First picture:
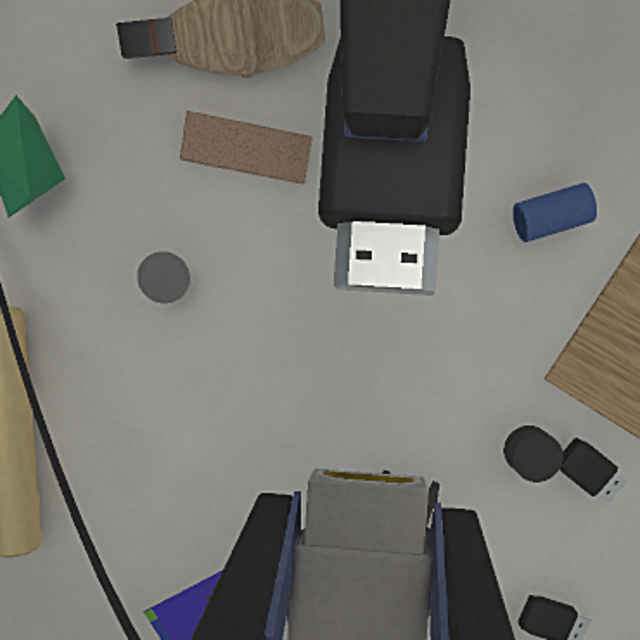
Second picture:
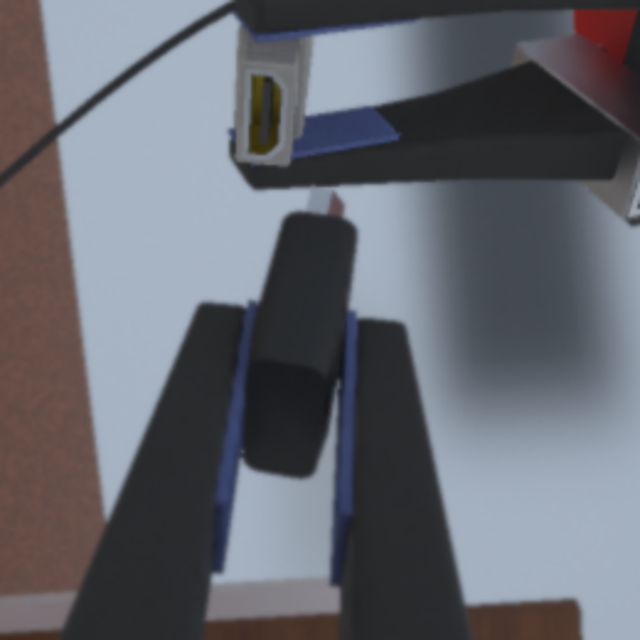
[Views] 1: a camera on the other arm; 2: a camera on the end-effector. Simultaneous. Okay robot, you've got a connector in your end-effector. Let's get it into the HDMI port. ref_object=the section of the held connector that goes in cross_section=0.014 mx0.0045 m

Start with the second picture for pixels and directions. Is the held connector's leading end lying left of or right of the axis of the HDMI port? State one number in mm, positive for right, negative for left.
10.5
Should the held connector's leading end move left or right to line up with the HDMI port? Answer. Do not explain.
Left
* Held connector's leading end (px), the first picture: (384, 290)
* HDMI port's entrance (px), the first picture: (368, 477)
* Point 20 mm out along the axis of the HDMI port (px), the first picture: (378, 349)
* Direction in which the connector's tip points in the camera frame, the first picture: [-0.07, 1.00, -0.01]
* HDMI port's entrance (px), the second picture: (265, 116)
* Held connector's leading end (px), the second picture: (324, 231)
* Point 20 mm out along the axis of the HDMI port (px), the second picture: (251, 188)
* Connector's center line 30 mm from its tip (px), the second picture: (288, 397)
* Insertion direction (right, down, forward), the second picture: [0.09, -0.55, 0.83]
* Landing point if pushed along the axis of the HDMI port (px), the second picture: (332, 121)
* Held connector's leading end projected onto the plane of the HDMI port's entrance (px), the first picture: (368, 493)
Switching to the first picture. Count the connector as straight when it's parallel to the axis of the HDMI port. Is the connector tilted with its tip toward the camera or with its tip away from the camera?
It's tilted 5° with its tip toward the camera.
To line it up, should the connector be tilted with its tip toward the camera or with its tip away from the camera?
Tilt it 5° with its tip away from the camera.
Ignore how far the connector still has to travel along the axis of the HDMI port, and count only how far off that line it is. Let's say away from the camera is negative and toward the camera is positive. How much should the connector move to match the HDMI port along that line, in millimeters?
-10.5 mm
